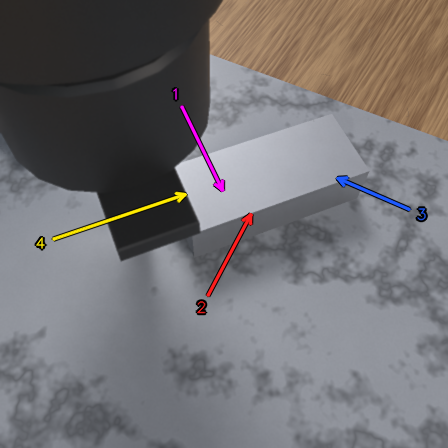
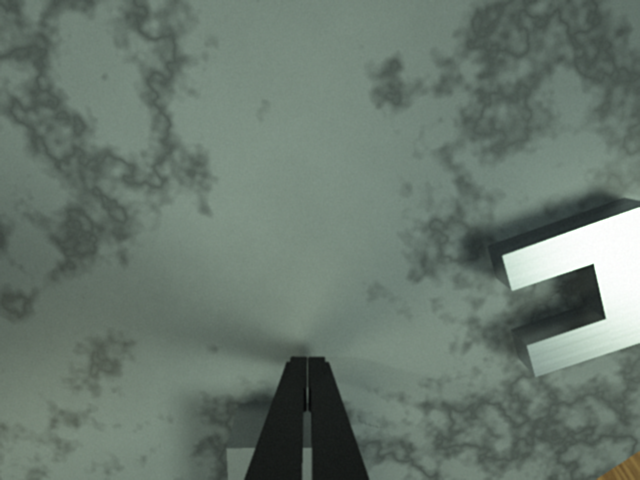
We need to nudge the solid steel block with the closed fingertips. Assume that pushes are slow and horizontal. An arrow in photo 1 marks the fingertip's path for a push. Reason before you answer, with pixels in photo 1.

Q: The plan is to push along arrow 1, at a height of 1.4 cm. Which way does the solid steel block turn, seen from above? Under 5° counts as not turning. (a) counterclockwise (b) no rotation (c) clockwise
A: Center of mass: (264, 183)
Path: (181, 106) to (222, 189)
Looking along the push, its line passes 1.8 cm right of the center of mass.
Pushing on the right turns it counterclockwise.
Answer: a
